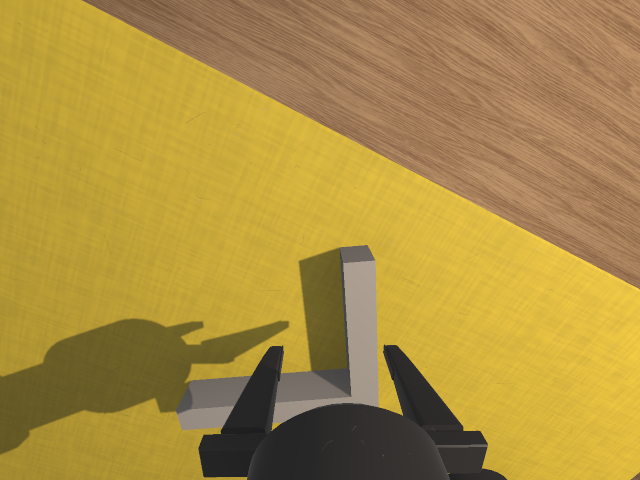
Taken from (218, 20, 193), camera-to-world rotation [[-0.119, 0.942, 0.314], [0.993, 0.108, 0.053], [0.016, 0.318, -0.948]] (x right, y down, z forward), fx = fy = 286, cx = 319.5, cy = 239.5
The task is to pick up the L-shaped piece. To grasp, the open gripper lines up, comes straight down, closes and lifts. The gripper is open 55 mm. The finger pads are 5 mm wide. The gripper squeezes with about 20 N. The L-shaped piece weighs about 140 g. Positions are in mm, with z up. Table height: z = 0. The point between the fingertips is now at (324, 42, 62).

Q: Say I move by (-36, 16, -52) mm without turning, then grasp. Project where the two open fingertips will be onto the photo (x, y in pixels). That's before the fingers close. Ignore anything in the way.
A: (318, 256) and (398, 256)

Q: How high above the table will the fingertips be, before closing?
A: 11 mm

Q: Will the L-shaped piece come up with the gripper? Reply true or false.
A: true

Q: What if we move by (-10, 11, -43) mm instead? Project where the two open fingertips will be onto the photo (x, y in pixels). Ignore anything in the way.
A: (308, 295) and (388, 295)

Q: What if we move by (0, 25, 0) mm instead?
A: (328, 353) and (426, 352)
